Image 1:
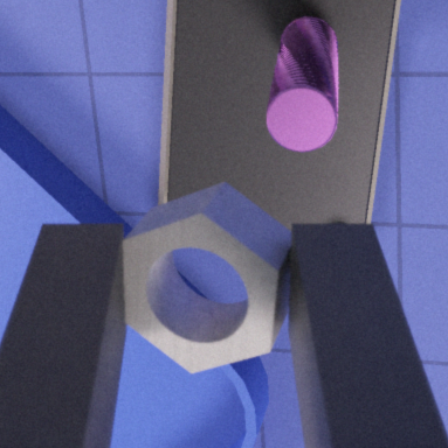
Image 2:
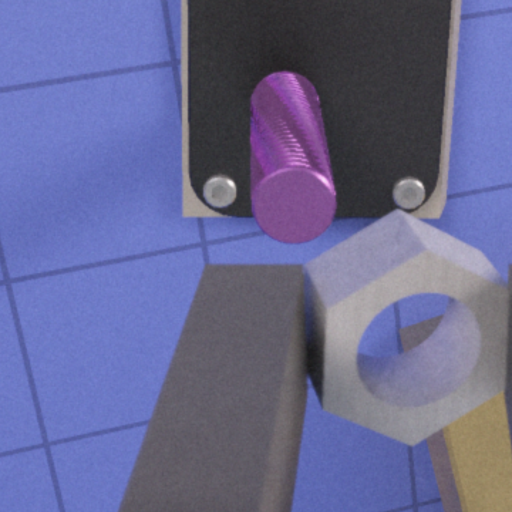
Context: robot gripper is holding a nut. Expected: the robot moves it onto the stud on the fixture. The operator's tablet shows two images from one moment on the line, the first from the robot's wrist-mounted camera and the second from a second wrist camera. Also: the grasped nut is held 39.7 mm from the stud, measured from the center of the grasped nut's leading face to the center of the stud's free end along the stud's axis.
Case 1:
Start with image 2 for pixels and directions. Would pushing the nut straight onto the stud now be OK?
Not yet. Tilt the nut's tail end 10° left and 2° toward the camera, pivoting on its leading end. Shift the nut 10 mm left and 4 mm away from the camera. Then slide it straight on.

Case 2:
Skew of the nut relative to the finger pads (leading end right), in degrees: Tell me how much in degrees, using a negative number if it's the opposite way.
-17
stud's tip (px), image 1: [301, 120]
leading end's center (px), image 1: [220, 258]
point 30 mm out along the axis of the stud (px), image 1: [293, 195]
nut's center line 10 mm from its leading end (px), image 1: [196, 295]
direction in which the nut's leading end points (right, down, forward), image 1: [0.29, -0.34, 0.89]
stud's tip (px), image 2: [294, 207]
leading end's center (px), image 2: [390, 303]
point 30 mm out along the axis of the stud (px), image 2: [303, 308]
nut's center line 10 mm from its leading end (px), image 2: [418, 350]
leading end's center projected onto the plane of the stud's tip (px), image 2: [358, 169]
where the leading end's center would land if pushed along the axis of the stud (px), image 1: [246, 146]

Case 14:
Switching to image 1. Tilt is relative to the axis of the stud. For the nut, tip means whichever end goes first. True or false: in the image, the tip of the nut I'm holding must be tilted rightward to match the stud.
False

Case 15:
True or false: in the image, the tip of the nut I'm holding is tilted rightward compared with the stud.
True

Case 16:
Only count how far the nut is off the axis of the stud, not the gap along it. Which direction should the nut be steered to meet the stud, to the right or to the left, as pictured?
It should be steered to the right.

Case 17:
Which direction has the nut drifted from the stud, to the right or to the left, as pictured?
It has drifted to the left.
